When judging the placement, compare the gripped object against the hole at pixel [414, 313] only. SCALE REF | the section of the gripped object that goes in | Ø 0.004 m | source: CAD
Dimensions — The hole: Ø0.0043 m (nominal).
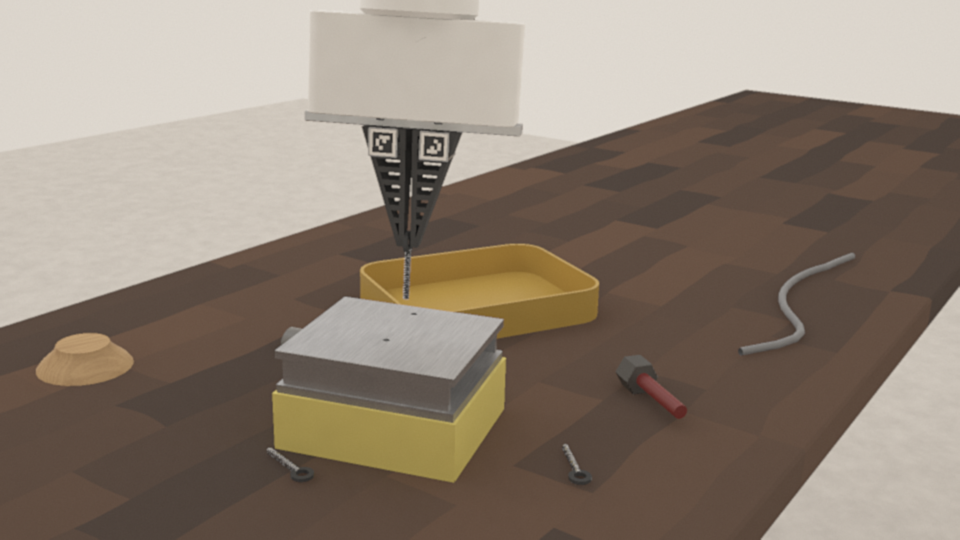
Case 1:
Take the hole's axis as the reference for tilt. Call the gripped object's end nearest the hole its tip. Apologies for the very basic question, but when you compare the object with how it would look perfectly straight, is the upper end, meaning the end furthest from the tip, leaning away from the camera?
Yes
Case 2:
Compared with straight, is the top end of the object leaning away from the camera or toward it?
Away
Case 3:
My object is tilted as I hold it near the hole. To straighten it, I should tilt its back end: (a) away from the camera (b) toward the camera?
b
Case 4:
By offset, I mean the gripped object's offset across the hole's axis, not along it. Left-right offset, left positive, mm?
5 mm
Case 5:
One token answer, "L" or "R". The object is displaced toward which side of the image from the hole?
L
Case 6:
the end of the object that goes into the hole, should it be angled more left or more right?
right
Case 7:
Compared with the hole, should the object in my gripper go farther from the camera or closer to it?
It should go farther from the camera.
